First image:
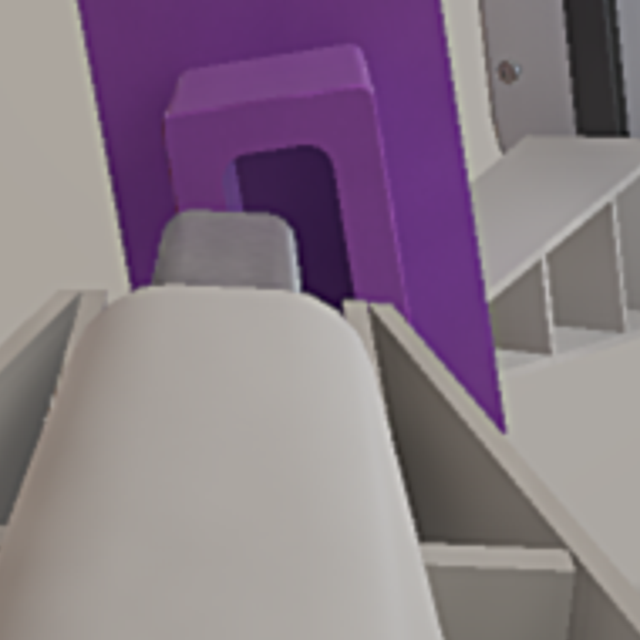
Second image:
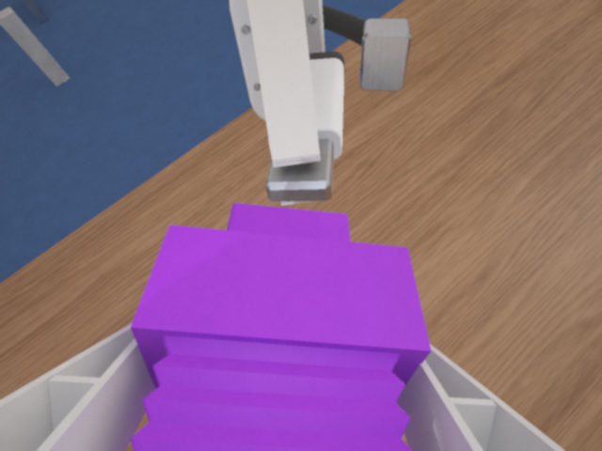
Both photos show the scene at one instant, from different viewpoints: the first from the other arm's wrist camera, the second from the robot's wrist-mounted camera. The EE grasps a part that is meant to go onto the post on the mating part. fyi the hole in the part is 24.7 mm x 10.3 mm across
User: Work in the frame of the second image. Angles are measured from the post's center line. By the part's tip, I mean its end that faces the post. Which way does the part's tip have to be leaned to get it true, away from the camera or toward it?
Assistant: Toward
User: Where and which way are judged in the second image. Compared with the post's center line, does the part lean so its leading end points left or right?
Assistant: left
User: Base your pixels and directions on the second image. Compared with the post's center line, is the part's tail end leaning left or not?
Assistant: no
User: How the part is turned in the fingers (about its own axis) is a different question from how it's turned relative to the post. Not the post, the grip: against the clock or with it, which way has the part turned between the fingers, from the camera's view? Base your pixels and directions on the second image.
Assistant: with
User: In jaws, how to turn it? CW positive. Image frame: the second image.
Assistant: -2°
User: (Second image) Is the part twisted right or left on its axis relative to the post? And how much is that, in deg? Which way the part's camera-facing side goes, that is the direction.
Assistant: right, 12 deg
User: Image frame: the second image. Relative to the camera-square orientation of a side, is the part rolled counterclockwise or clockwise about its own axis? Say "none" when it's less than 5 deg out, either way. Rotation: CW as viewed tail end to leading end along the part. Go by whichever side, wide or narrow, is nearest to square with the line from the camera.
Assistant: none
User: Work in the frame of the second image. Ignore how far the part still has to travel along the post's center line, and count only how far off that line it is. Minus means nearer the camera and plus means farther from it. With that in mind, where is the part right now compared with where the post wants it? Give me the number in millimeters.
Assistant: -6.2 mm
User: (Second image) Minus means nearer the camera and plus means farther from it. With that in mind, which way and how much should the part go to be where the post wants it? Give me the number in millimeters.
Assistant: +6.2 mm
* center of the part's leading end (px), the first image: [295, 278]
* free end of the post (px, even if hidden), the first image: [222, 363]
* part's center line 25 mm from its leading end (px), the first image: [294, 197]
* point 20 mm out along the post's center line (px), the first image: [226, 284]
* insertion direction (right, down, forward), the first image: [0.02, 0.06, -1.00]
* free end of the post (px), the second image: [298, 195]
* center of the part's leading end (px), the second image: [288, 231]
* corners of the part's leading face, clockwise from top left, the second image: [232, 201], [349, 213], [337, 256], [233, 247]
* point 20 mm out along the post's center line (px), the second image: [292, 236]
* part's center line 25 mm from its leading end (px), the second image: [283, 299]
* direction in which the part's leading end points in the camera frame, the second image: [0.03, -0.71, 0.71]
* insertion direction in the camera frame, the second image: [0.09, -0.73, 0.68]
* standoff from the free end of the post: 23.5 mm
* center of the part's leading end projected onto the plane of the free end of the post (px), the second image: [295, 181]
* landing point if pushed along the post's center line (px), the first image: [306, 369]
